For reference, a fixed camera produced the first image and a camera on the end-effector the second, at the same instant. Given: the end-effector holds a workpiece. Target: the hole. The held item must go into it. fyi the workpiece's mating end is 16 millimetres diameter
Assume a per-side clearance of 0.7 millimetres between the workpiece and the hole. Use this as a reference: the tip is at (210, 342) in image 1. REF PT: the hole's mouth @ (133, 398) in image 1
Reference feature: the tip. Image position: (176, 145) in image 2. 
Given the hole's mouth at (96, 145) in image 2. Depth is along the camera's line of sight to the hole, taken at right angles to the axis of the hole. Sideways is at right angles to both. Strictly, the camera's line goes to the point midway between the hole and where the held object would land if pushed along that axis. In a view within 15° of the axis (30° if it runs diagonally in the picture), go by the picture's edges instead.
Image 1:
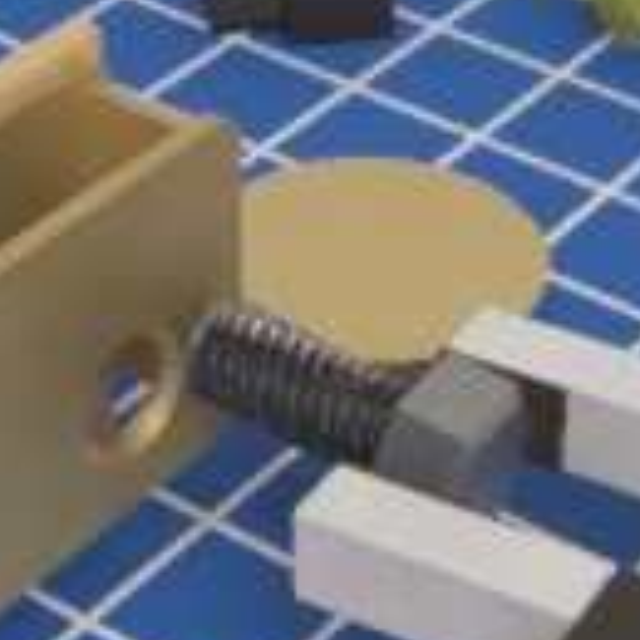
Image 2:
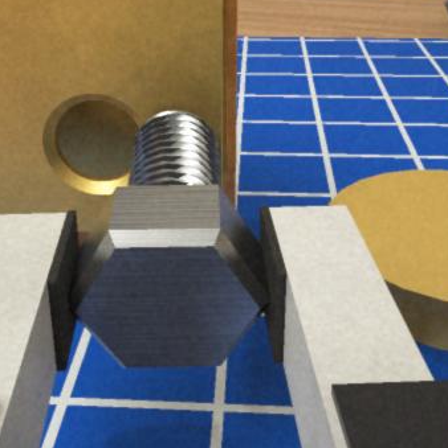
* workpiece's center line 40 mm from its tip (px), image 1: (451, 467)
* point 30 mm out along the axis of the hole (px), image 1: (306, 485)
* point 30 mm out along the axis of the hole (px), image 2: (56, 221)
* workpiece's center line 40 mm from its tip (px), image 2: (169, 284)
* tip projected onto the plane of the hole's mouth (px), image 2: (176, 142)
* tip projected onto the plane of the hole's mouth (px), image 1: (204, 339)
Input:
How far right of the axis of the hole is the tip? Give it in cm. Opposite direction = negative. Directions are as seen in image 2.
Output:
+1.40
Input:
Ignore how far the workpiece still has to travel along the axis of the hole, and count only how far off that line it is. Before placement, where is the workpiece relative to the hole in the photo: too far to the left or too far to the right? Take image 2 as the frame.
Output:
It's too far to the right.
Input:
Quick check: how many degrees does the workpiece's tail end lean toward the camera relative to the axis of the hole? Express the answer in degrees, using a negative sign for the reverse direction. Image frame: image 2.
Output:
-4
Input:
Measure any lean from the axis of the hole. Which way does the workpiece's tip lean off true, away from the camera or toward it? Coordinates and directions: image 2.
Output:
Toward
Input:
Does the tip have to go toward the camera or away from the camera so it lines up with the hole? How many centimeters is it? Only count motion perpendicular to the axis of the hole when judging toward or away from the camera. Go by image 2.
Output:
away, 0.69 cm
